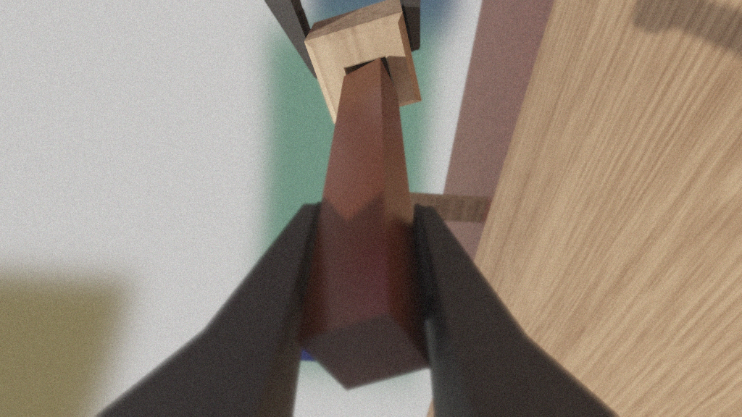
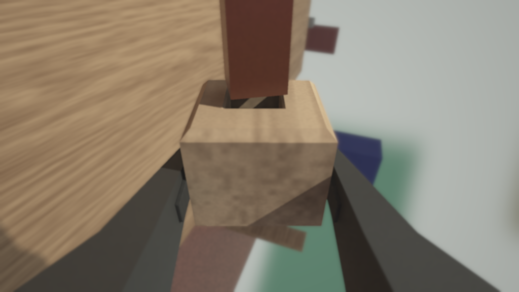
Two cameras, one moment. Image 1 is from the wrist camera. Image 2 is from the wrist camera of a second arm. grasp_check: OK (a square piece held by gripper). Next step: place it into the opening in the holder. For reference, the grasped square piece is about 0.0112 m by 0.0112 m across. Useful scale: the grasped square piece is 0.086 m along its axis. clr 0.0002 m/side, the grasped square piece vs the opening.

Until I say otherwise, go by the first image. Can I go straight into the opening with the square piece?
Not yet. Twist the square piece 11.6 degrees clockwise, as seen from its rear end. Then slide it straight in.
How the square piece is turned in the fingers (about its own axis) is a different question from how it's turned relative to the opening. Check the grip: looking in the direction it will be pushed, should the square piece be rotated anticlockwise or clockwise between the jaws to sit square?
It should be rotated clockwise between the jaws.
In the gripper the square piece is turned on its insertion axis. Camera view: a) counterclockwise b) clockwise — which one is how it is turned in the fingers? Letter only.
a
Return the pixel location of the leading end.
(371, 85)
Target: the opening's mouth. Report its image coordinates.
(371, 82)
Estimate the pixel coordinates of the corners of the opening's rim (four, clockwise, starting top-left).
(345, 68), (385, 57), (395, 96), (357, 106)
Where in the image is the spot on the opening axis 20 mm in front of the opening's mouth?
(370, 111)
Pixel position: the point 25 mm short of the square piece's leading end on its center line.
(370, 123)
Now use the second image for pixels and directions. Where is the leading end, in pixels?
(254, 85)
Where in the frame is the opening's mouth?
(254, 94)
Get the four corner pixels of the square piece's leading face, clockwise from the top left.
(224, 77), (273, 74), (287, 94), (230, 99)
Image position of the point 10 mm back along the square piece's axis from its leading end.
(253, 36)
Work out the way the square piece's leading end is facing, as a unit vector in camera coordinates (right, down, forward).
[0.00, 0.82, 0.58]
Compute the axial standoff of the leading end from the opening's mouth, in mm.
2.1 mm
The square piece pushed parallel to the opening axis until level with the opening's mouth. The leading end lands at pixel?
(254, 95)
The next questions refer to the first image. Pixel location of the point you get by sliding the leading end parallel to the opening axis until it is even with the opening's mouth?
(371, 82)
